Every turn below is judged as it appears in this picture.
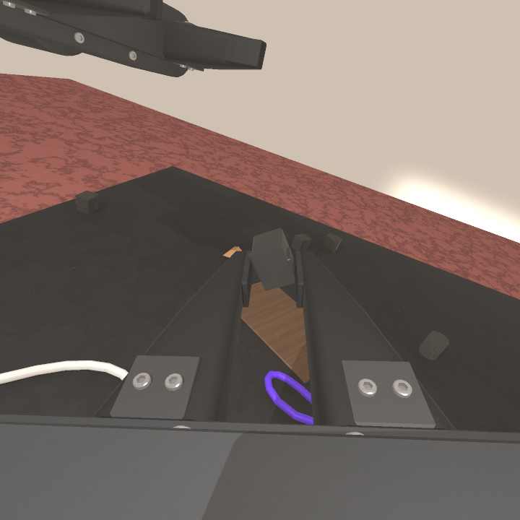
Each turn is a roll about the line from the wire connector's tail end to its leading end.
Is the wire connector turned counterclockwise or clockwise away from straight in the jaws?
counterclockwise
